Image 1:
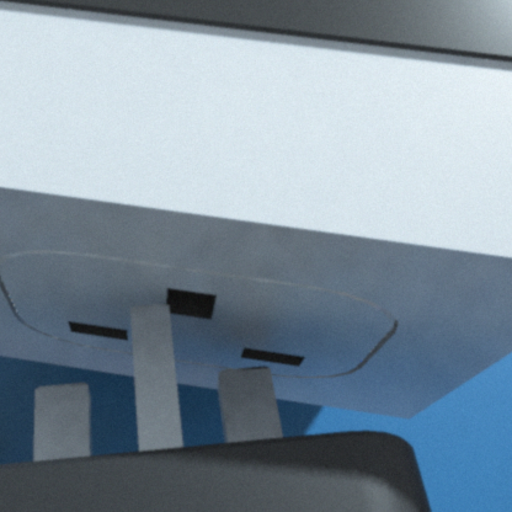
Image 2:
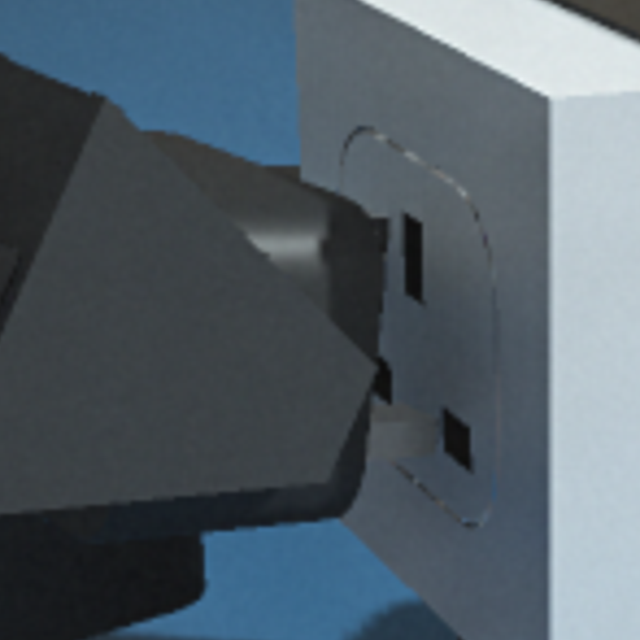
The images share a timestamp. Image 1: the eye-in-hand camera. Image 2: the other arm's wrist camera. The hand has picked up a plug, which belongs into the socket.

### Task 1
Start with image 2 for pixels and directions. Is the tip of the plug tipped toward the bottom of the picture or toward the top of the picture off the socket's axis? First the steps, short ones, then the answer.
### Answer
Tip at [372, 317]
10 mm back along its center line: [293, 319]
If it were straight, that would be at [283, 328]
The difference has a component of 7.6 px toward the top of the picture
At about 9.47 px/mm, that's 7.6 / 9.47 = 0.8 mm
Its tail end leans asin(0.8 / 10) = 5° that way, so its tip points toward the bottom of the picture
=> Down

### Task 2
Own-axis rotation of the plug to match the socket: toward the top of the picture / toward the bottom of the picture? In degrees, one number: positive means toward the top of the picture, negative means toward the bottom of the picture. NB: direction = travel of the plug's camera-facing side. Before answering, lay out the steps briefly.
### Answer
Across its tip, its midline runs from [361, 418] to [383, 213]
Matched to the socket, that would run from [359, 417] to [384, 214]
So it's rolled about 2° toward the top of the picture
=> -2

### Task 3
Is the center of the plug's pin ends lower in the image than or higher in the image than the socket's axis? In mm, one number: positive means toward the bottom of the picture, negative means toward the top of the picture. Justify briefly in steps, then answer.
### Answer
Tip at [372, 317], socket at [414, 324]
Gap along the axis ≈ 3.4 mm
Pushed straight in, it lands at [401, 313]
Its miss has a component of 12.8 px toward the top of the picture
Scale that way ≈ 9.22 px/mm
Offset = 12.8 / 9.22 = 1.4 mm
=> -1.4

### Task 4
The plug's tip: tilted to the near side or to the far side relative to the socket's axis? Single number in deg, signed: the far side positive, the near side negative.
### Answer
15

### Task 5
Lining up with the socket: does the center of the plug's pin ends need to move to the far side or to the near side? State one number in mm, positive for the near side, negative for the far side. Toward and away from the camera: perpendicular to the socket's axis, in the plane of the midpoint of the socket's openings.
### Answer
3.4

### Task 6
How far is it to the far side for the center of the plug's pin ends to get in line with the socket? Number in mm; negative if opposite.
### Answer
-3.4
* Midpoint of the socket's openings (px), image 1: [187, 323]
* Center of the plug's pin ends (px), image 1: [151, 348]
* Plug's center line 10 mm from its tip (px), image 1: [159, 443]
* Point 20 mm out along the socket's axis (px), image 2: [234, 348]
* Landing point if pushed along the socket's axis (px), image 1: [155, 318]

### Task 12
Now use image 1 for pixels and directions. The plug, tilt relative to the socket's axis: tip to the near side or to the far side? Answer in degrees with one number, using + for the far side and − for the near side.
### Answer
10

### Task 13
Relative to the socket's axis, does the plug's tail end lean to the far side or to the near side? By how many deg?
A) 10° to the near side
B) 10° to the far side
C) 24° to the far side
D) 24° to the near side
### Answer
A

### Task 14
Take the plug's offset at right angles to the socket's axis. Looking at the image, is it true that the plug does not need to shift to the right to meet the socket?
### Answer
No

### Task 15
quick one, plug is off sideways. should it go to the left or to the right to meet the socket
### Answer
to the right
